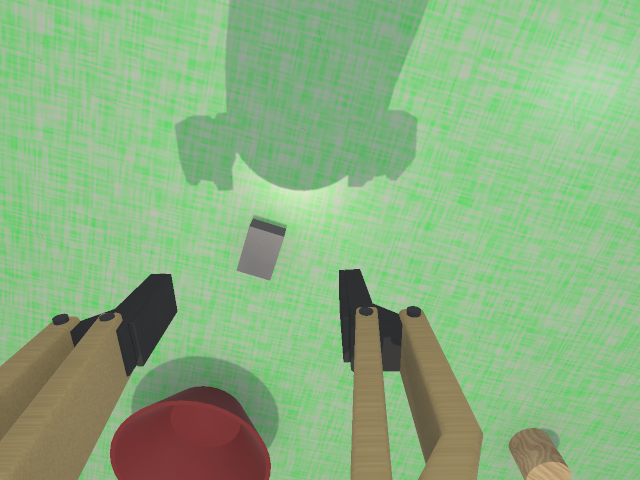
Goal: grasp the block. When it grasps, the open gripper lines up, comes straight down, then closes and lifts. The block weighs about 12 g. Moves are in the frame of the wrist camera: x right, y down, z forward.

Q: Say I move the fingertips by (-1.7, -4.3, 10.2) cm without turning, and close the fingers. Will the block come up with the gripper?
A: No

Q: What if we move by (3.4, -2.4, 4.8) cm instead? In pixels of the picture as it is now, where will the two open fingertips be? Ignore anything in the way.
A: (271, 236) and (399, 233)

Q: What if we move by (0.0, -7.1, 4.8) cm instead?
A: (206, 146) and (334, 142)

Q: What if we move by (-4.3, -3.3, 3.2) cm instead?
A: (109, 217) and (247, 213)

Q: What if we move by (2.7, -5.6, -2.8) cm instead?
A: (223, 143) and (419, 137)
